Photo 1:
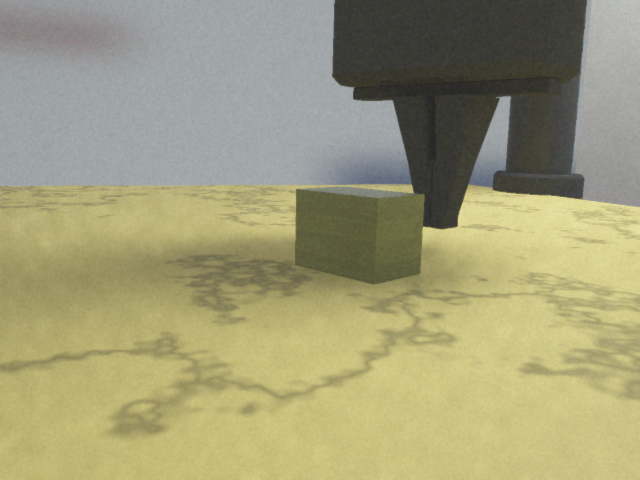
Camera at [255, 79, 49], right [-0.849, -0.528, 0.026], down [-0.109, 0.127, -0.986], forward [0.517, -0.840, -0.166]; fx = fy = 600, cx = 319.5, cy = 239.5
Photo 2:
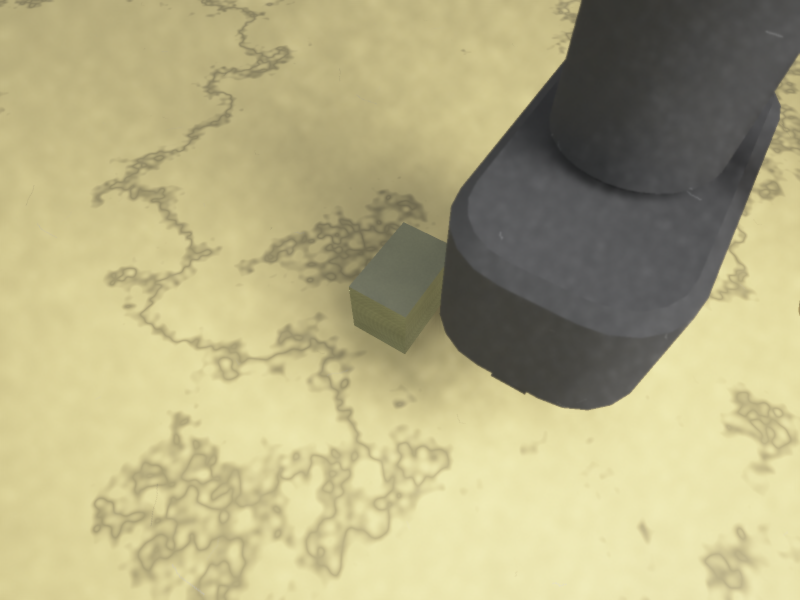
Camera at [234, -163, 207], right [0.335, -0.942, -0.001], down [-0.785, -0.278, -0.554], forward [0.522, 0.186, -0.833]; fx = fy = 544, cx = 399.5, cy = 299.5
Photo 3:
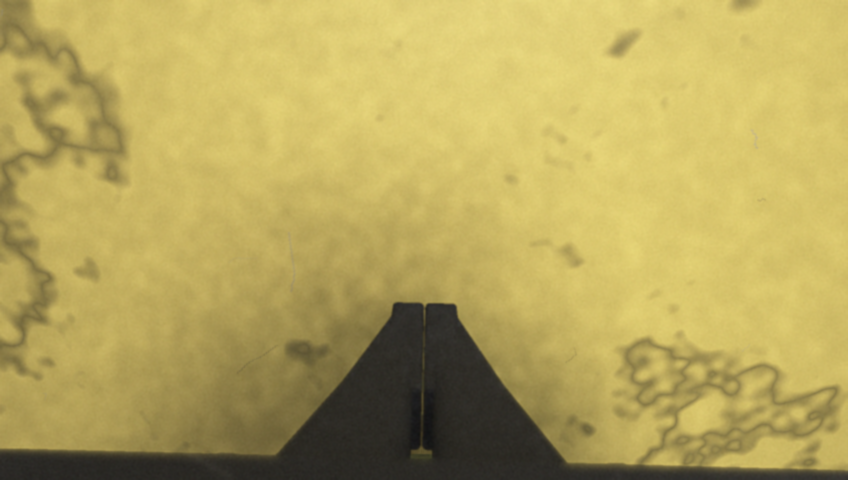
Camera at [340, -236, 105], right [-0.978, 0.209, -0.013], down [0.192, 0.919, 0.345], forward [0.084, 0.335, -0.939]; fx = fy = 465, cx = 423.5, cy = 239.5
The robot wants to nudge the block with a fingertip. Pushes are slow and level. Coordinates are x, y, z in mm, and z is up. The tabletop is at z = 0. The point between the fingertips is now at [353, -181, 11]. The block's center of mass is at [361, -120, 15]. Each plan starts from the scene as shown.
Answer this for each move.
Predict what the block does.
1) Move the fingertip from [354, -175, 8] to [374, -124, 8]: It slides, and turns counterclockwise by about 20° (seen from above).
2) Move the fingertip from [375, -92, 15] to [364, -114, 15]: It slides along with almost no turn.
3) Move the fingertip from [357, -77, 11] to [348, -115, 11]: It slides, and turns counterclockwise by about 25° (seen from above).
